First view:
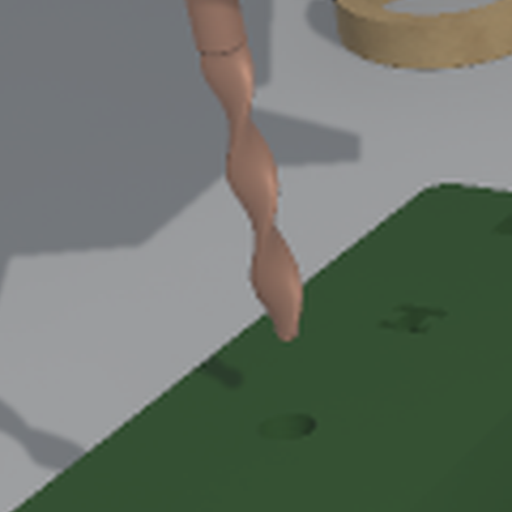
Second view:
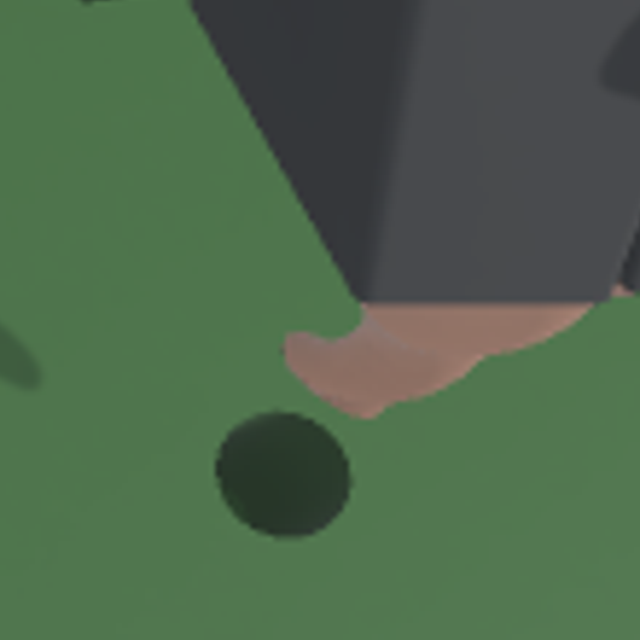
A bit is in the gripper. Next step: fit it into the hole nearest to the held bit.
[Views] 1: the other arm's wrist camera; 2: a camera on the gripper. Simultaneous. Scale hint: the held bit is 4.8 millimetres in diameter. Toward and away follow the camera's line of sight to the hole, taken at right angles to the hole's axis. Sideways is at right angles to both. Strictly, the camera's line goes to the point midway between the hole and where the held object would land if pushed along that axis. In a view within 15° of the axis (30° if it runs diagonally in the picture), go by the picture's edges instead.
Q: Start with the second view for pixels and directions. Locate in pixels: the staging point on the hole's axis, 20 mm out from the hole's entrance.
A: (450,370)
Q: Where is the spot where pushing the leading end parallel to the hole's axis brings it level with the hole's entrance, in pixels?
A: (258,426)
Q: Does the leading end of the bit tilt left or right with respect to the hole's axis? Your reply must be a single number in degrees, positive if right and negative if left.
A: 4
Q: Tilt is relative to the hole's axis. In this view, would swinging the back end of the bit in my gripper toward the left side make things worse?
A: Yes
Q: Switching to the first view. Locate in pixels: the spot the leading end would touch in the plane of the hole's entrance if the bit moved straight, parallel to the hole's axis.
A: (294,416)
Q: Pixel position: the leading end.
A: (287,330)
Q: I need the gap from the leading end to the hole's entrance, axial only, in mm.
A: 10
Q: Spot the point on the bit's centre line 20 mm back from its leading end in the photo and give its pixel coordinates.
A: (247,155)
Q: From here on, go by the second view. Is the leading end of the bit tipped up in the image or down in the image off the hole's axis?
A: up
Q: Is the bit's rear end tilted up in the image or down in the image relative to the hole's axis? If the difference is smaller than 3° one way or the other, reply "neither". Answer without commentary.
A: down
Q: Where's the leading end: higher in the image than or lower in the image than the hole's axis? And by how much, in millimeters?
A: 2 mm higher
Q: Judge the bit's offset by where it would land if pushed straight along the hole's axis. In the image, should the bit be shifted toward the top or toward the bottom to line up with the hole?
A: Toward the bottom
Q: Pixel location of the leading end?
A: (332,374)
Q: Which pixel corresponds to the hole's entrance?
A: (283,474)
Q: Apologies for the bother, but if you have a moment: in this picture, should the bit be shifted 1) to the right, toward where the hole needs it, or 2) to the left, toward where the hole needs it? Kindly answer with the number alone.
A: 1
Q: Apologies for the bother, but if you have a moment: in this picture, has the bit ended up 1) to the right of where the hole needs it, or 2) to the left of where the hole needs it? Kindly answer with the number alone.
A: 2
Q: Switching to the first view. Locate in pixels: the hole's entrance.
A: (287,426)
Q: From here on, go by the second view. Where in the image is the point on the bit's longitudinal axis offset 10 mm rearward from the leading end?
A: (400,336)
